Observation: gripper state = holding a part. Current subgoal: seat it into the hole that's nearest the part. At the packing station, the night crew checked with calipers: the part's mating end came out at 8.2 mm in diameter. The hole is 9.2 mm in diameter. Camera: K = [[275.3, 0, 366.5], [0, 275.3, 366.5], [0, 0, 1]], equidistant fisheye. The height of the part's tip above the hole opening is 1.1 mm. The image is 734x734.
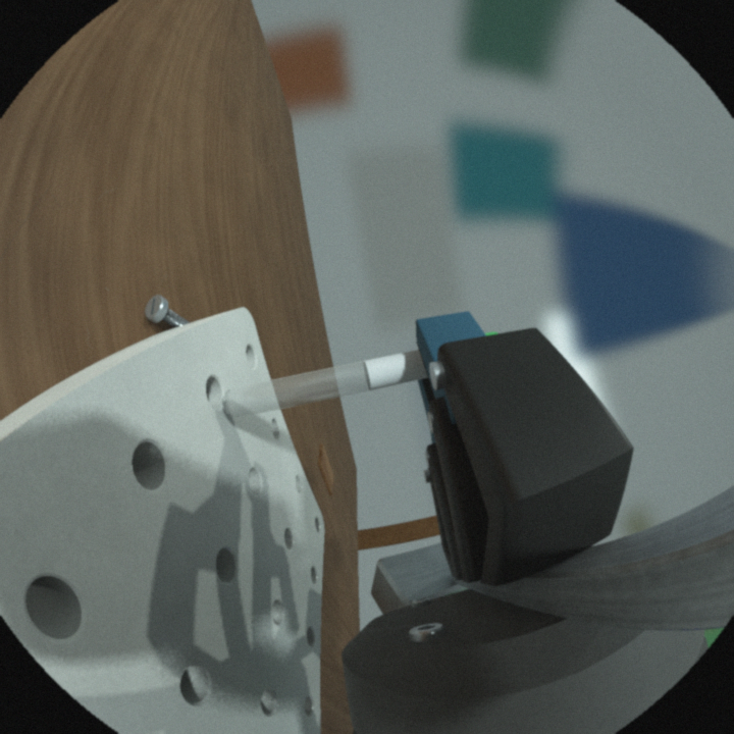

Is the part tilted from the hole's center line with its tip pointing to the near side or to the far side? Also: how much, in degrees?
7° to the near side

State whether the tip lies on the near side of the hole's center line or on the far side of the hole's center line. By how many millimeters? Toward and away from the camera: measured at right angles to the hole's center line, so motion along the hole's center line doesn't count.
1.3 mm to the far side

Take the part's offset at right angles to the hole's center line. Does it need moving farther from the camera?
No.

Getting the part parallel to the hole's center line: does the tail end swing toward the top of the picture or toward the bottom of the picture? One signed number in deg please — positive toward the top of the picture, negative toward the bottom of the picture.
-1

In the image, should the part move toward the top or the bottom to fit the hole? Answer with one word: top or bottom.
top

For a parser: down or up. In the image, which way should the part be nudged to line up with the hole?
up

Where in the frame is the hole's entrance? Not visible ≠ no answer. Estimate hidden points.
(215, 392)

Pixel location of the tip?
(223, 405)

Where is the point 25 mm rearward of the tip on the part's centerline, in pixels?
(308, 387)

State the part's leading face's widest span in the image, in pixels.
13

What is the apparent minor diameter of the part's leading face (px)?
5

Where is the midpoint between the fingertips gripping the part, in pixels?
(441, 349)

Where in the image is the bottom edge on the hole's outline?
(218, 408)

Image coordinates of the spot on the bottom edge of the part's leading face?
(225, 411)

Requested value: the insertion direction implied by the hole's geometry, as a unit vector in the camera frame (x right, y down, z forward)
[-0.98, 0.19, 0.00]

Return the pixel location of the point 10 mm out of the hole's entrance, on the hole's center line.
(246, 386)

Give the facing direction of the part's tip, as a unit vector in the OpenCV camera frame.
[-0.97, 0.20, -0.13]

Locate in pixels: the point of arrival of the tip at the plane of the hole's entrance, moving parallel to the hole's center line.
(220, 405)

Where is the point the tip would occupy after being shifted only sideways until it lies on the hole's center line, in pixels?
(219, 392)
